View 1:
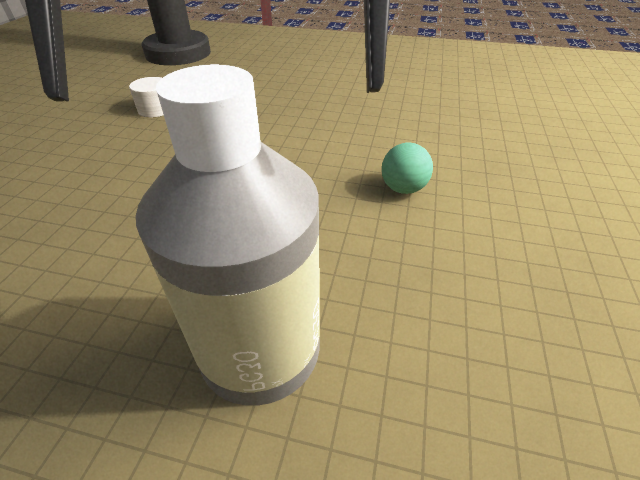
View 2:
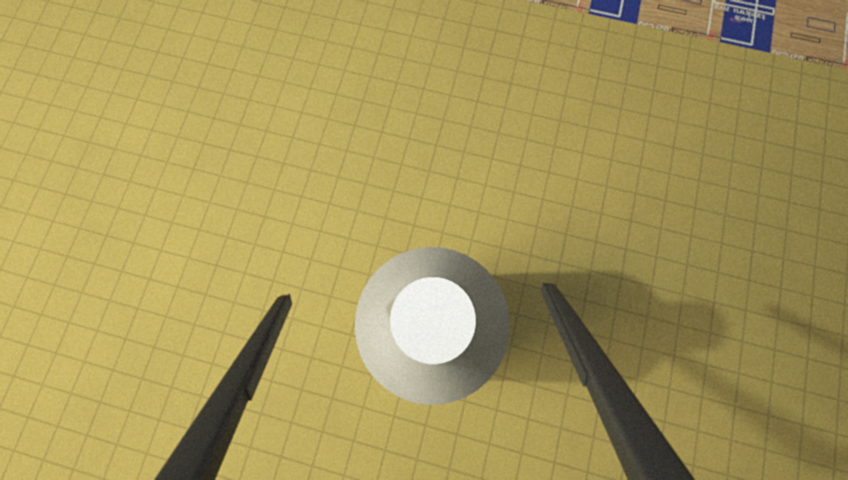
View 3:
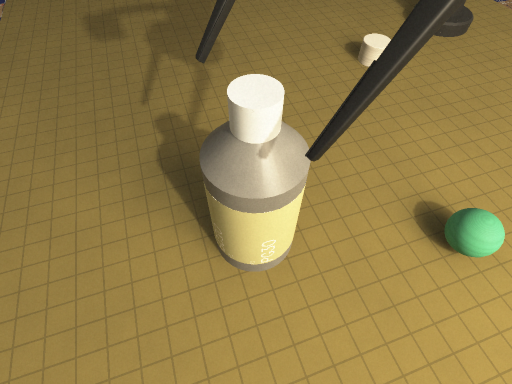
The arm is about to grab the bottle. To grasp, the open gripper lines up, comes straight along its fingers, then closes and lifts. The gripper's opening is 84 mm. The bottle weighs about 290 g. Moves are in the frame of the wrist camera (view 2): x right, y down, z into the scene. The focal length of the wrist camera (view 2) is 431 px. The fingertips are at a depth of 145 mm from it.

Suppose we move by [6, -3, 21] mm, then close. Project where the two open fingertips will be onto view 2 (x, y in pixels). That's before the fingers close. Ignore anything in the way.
[324, 283] and [543, 273]

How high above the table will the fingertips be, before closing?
128 mm

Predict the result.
It's held firmly, and lifts cleanly.

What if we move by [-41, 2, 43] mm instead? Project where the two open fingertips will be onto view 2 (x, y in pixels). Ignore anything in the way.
[229, 289] and [421, 280]

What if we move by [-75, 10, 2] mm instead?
[73, 326] and [319, 315]

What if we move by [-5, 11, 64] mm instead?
[322, 303] and [495, 295]

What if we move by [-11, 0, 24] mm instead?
[282, 290] and [496, 280]

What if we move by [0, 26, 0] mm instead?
[291, 376] and [541, 365]

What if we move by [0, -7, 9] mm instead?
[299, 277] and [535, 266]

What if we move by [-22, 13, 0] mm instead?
[225, 338] and [475, 327]

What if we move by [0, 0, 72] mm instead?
[335, 279] and [502, 272]
